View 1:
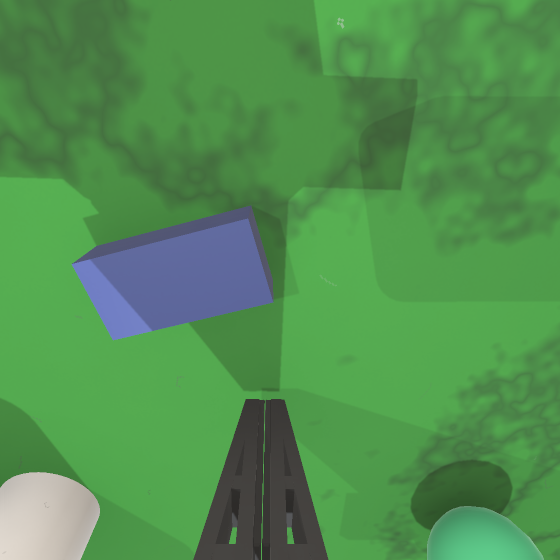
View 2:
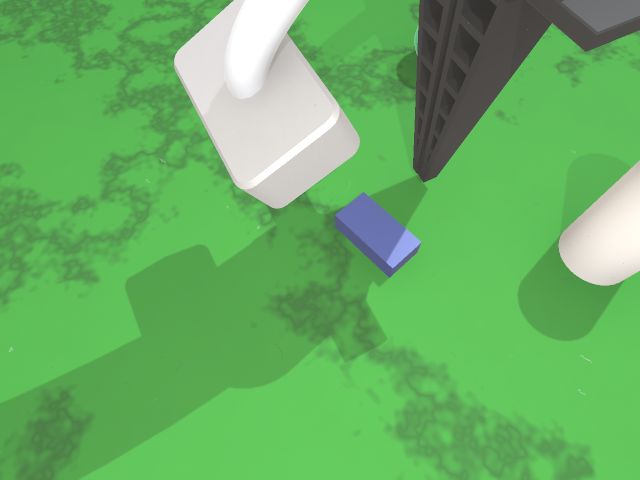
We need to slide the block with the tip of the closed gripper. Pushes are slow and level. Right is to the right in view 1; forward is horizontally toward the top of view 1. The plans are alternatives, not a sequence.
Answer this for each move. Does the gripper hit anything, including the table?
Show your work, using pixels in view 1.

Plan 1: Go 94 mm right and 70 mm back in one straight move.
Path of the gripper's tip: [264, 410] to [504, 540]
Height above the table: 8 mm to 8 mm
After 76 mm, a finger hits the ball at [466, 548].
Answer: Yes.

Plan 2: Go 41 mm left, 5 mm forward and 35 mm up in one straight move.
Path of the gripper's tip: [264, 410] to [67, 516]
Height above the table: 8 mm to 43 mm
Nothing is in the way.
Answer: No.
